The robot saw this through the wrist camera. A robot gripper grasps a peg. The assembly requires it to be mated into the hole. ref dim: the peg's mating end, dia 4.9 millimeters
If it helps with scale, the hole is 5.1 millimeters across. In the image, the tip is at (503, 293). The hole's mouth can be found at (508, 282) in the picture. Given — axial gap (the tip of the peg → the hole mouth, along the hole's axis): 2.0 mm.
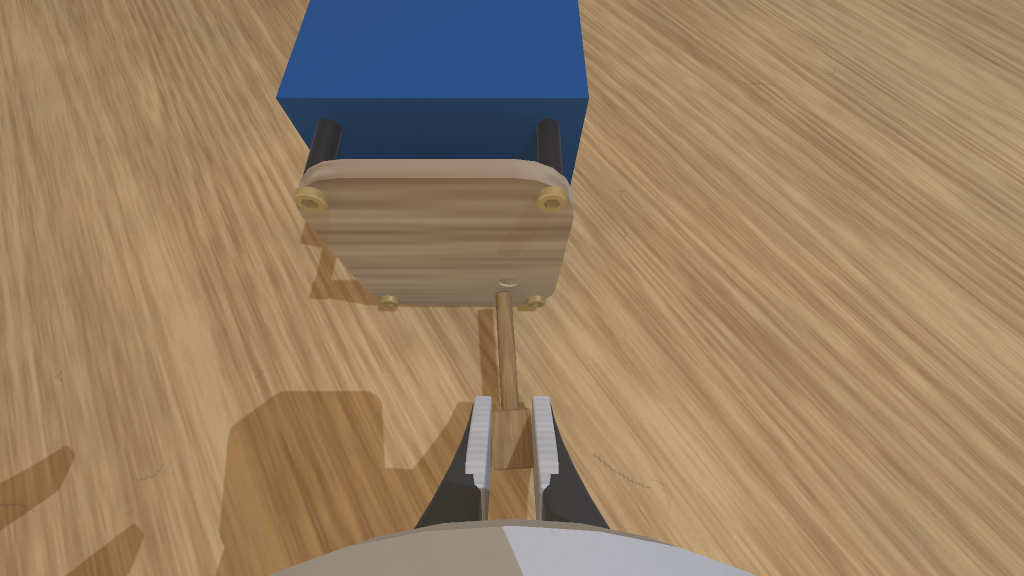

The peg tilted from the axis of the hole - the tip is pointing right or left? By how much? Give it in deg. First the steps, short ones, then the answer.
Tip at (503, 293)
30 mm back along its center line: (509, 396)
If it were straight, that would be at (502, 395)
The difference has a component of 7.1 px right
At about 3.66 px/mm, that's 7.1 / 3.66 = 1.9 mm
Its back end leans asin(1.9 / 30) = 4° that way, so its tip points left
So: Left, 4 deg
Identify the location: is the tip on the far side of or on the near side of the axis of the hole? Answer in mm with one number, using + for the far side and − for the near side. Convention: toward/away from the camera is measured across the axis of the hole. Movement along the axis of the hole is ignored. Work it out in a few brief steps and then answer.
Tip at (503, 293), hole at (508, 282)
Gap along the axis ≈ 2.0 mm
Pushed straight in, it lands at (503, 287)
Its miss has a component of 4.7 px to the far side
Scale that way ≈ 1.38 px/mm
Offset = 4.7 / 1.38 = 3.4 mm
So: 3.4
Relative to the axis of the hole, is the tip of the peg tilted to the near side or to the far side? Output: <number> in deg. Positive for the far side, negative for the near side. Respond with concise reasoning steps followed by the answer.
Tip at (503, 293)
30 mm back along its center line: (509, 396)
If it were straight, that would be at (502, 395)
The difference has a component of 1.4 px to the far side
At about 0.55 px/mm, that's 1.4 / 0.55 = 2.5 mm
Its back end leans asin(2.5 / 30) = 5° that way, so its tip points to the near side
So: -5
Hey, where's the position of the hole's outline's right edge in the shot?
(517, 282)
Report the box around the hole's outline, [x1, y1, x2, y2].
[500, 278, 517, 285]
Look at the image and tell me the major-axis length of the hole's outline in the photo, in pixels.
17 px
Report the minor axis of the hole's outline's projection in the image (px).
7 px
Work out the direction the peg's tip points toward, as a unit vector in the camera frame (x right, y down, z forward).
[-0.06, -0.94, 0.33]
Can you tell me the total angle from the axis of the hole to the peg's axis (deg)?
6 deg
